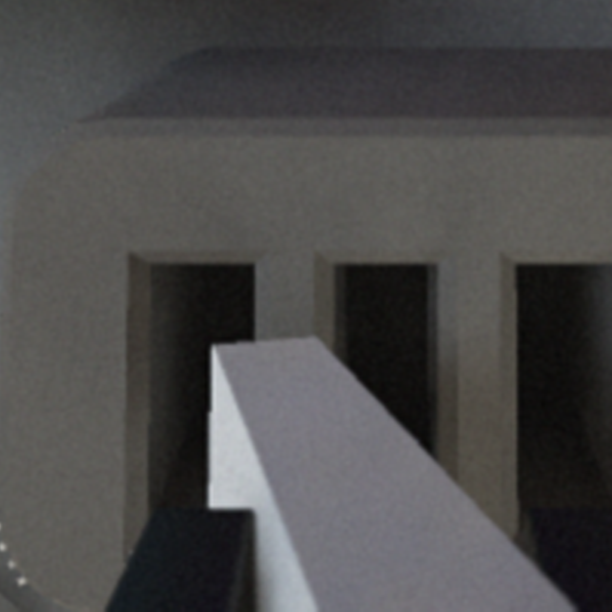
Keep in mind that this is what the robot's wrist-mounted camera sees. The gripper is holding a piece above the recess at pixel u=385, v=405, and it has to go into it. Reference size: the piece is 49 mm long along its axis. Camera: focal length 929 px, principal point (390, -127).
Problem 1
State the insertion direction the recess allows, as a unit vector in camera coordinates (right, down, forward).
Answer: [0.00, 0.06, 1.00]
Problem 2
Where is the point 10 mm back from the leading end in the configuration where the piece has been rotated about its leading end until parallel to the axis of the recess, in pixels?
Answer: (242, 589)
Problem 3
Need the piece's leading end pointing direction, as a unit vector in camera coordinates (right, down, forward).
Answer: [-0.26, 0.27, 0.93]
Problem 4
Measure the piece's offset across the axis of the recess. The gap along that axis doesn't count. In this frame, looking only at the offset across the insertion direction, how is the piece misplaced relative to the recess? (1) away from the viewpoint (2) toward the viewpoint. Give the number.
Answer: 1
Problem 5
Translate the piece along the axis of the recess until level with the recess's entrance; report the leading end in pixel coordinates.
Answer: (275, 443)
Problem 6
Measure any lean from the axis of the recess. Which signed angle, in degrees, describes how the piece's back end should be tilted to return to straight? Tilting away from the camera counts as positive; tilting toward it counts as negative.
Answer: +14.8°
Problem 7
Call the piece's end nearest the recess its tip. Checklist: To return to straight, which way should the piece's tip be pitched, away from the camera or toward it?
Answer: The tip should be pitched 14.8° toward the camera.
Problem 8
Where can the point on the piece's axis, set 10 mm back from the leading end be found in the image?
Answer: (283, 547)
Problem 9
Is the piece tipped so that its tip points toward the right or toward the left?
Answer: Its tip points toward the left.
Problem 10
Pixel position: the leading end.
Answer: (263, 495)
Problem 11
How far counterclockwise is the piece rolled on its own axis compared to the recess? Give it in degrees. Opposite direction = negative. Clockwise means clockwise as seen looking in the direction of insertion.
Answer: 0.0
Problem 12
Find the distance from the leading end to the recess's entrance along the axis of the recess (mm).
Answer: 7.1
